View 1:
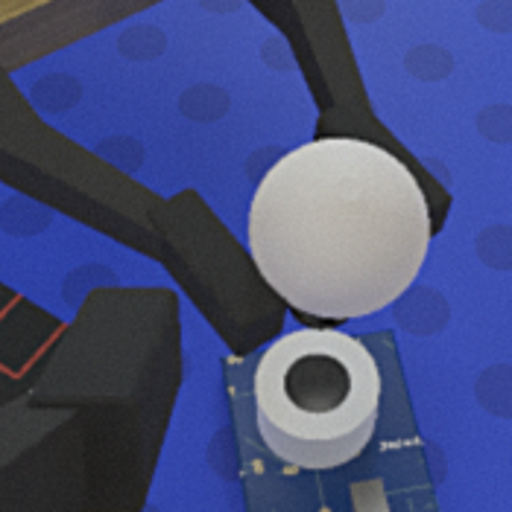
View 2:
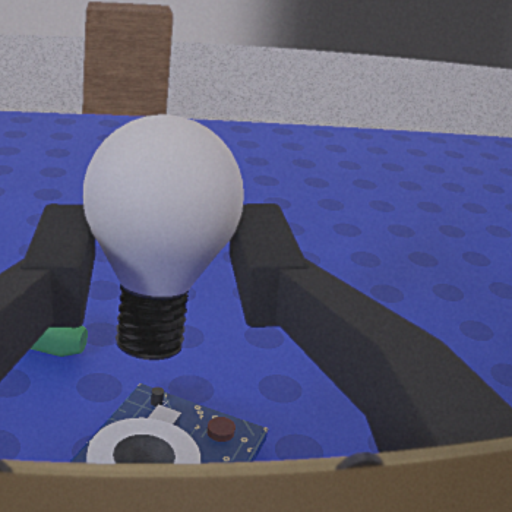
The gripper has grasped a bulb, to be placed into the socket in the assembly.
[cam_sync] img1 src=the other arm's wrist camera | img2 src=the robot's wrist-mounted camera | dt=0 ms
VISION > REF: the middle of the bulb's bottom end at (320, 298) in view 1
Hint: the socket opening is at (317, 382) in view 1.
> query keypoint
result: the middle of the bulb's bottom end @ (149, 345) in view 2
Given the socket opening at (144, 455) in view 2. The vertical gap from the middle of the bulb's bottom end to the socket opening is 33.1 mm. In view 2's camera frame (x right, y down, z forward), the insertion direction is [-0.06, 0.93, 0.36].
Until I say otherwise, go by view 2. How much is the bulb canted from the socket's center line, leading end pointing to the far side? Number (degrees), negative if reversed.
-10
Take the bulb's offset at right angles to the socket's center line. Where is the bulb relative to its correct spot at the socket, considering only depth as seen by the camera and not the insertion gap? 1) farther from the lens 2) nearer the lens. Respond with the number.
2
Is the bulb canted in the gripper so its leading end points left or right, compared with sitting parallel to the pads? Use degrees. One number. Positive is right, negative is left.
-5
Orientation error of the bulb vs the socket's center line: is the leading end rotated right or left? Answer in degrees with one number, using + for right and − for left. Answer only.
-1
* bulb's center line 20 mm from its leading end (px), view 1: (331, 256)
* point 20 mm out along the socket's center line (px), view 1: (318, 337)
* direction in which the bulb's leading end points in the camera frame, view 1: [-0.12, 0.44, 0.89]
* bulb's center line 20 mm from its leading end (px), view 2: (157, 253)
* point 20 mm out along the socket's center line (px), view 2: (149, 391)
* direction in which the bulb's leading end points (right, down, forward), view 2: [-0.09, 0.98, 0.20]
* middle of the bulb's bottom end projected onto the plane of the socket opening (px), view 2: (140, 458)
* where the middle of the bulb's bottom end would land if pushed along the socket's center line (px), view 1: (317, 377)
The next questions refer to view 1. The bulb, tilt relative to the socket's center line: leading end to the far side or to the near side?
far side
